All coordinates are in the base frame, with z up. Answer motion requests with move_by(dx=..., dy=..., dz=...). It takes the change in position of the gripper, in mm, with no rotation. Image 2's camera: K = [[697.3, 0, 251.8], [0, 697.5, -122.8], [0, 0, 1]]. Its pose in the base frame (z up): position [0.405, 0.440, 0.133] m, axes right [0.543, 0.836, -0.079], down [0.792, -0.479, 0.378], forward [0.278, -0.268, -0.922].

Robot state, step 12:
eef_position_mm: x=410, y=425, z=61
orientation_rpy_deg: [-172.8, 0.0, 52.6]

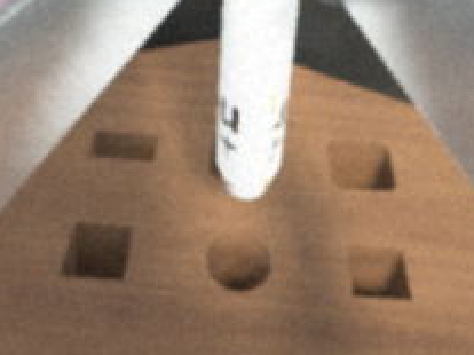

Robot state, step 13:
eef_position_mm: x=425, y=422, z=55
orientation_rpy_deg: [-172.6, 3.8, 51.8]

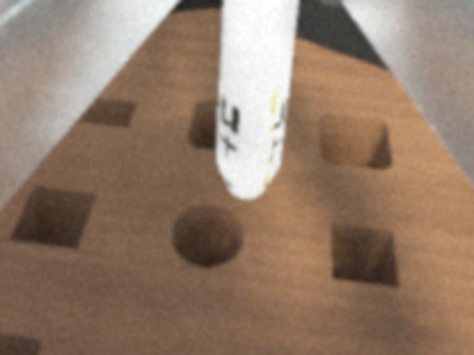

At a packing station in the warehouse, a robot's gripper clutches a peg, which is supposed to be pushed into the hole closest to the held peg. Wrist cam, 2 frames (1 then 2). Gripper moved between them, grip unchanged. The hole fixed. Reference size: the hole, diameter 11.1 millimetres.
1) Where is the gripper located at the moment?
x=425, y=422, z=55
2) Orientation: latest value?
[-172.6, 3.8, 51.8]
